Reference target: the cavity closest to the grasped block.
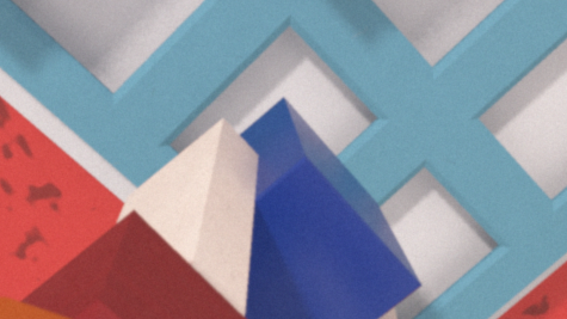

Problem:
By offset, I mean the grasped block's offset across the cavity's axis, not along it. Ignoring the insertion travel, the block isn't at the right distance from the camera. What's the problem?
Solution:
It's too far from the camera.
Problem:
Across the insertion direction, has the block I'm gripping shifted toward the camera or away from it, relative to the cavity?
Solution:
It has shifted away from the camera.
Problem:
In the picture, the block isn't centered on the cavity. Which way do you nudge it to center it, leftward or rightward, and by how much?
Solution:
Rightward, 7 mm
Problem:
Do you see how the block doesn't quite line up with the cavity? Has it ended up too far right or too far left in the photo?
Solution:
It's ended up too far left.
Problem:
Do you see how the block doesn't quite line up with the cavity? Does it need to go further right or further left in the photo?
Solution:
It needs to go further right.
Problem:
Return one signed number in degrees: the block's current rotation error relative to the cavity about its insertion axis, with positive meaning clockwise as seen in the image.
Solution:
4
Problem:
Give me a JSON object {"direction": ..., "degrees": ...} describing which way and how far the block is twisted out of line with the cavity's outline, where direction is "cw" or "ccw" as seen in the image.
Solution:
{"direction": "cw", "degrees": 4}
